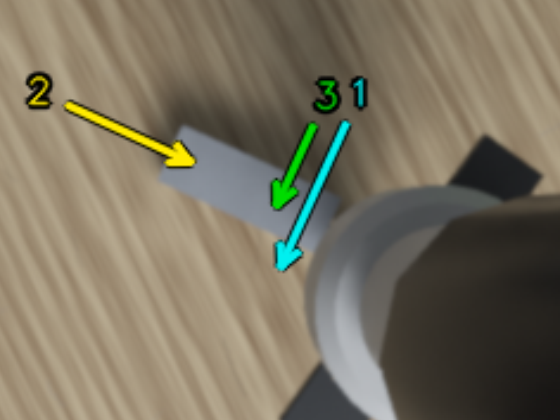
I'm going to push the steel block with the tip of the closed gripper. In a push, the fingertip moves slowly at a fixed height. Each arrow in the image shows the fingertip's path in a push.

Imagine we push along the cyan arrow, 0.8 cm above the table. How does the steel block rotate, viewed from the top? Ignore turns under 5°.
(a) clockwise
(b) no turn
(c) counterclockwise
a
